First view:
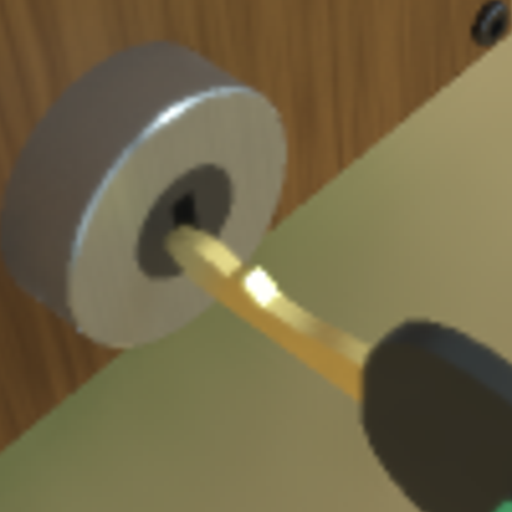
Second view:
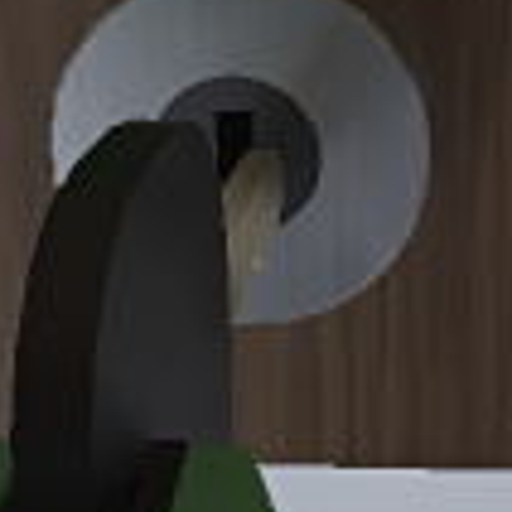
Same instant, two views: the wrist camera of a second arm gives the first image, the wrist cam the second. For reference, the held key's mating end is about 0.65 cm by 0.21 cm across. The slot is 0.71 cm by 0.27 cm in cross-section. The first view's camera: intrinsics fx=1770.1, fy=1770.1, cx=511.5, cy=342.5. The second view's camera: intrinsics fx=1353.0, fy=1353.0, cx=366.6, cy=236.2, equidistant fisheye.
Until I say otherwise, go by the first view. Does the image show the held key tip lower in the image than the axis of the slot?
yes

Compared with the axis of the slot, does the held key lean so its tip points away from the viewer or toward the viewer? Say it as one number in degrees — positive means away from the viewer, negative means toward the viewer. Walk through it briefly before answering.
Tip at (174, 236)
30 mm back along its center line: (425, 416)
If it were straight, that would be at (418, 406)
The difference has a component of 12.9 px away from the viewer
At about 4.42 px/mm, that's 12.9 / 4.42 = 2.9 mm
Its back end leans asin(2.9 / 30) = 6° that way, so its tip points toward the viewer
Answer: -6

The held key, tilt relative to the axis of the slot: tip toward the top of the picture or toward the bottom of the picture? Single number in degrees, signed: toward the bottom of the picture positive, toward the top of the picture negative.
-1

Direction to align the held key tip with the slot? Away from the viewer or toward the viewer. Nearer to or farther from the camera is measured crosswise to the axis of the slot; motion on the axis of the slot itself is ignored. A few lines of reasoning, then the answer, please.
The first view: tip at (174, 236), slot at (185, 222)
The second view: tip at (269, 181), slot at (235, 157)
Let g be the gap along the axis, d the offset away from the first view's camera, and s the offset downward in the first view
s ≈ 1.7 mm
In the first view it looks -0.1 mm out along the axis: 0.84 g + 0.54 d = -0.1
In the second view it looks 0.8 mm out along the axis: 0.4 g - 0.59 d - 0.7 s = 0.8
Solving: g = 1.4 mm, d = -2.4 mm
Answer: away
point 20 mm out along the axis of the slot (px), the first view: (342, 330)
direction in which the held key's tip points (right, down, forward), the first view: [-0.79, -0.55, 0.28]
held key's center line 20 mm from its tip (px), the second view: (215, 287)
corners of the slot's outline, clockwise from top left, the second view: (214, 110), (252, 111), (256, 202), (219, 202)
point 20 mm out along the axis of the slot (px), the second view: (188, 285)
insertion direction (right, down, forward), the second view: [0.05, -0.43, 0.90]
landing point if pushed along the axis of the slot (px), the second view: (271, 173)
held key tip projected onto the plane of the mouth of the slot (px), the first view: (163, 229)

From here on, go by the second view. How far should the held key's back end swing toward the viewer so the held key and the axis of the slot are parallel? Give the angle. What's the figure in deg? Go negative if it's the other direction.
-4

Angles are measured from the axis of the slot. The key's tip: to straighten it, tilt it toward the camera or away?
Toward, by 4°.
